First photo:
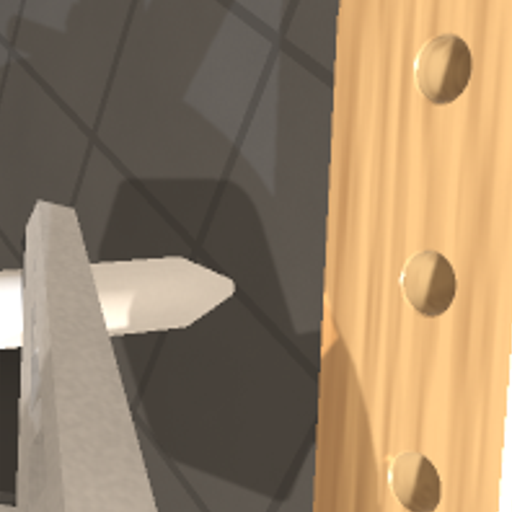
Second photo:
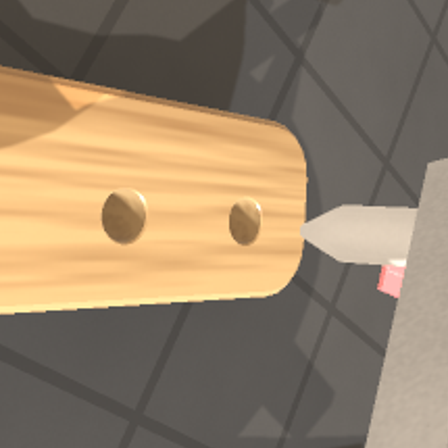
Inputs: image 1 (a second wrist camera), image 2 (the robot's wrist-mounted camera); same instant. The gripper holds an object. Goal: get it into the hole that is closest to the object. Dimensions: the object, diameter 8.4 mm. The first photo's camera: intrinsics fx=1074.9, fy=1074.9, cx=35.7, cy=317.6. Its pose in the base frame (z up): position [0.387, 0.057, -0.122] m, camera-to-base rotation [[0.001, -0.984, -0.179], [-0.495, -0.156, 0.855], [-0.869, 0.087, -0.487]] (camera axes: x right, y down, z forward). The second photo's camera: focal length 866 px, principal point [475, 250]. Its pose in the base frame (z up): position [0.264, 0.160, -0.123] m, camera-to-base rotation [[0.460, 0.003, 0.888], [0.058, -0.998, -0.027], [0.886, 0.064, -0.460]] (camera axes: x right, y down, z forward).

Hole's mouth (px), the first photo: [427, 283]
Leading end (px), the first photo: [228, 287]
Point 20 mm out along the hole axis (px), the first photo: [320, 294]
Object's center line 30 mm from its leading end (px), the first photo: [11, 308]
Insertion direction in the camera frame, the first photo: [0.87, -0.09, 0.49]
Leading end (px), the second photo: [304, 230]
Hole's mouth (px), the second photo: [125, 215]
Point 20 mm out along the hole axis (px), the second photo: [215, 221]
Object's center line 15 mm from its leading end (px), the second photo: [387, 236]
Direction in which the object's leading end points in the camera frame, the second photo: [-0.88, -0.06, 0.46]
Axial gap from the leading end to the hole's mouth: 35.8 mm
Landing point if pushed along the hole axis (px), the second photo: [136, 219]
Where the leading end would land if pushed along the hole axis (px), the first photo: [431, 268]
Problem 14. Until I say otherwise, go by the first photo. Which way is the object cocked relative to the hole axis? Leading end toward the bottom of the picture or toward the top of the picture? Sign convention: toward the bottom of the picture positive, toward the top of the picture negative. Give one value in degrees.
-0.3
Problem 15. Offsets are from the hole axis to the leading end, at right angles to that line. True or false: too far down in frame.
False
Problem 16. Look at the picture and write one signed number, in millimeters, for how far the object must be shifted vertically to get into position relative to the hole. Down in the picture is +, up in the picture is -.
+2.0 mm
